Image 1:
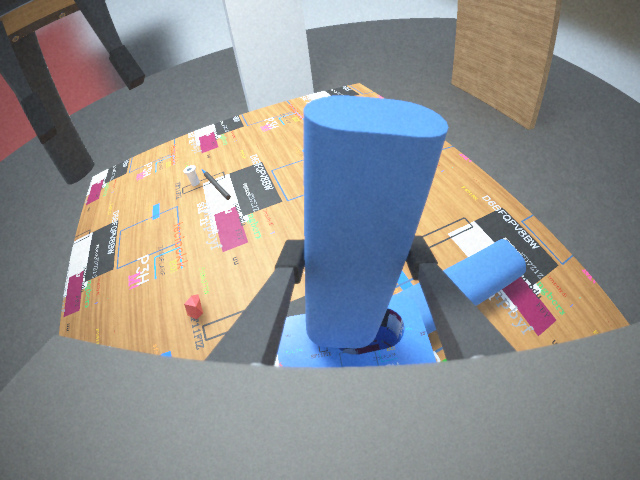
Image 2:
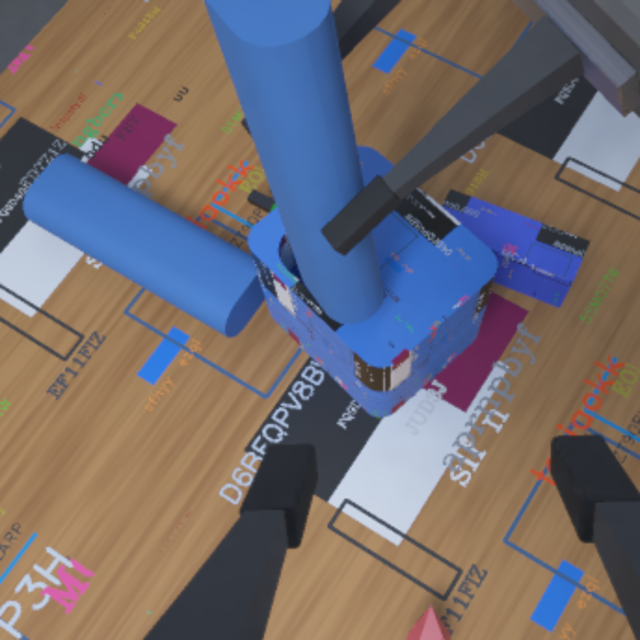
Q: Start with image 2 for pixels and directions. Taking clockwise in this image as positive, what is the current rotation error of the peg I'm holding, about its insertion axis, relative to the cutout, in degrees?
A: +10°

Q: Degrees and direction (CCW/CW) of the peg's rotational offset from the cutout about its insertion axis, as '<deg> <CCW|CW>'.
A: 10 CW

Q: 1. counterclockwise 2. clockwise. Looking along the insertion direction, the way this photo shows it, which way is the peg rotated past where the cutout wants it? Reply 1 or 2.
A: 2

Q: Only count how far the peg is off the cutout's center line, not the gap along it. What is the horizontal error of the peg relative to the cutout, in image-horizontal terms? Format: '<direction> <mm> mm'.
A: right 6.7 mm

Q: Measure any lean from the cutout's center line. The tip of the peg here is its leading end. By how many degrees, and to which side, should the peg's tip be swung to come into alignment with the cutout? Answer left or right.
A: 5 degrees, left

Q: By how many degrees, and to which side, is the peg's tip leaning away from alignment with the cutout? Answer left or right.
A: 5 degrees, right

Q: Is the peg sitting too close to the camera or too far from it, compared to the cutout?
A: Too close

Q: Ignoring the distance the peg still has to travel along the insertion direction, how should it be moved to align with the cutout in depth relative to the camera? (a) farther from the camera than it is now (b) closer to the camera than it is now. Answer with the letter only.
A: a

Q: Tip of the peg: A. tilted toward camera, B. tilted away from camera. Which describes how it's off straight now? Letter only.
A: A

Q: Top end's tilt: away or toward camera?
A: away

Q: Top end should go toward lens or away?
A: toward
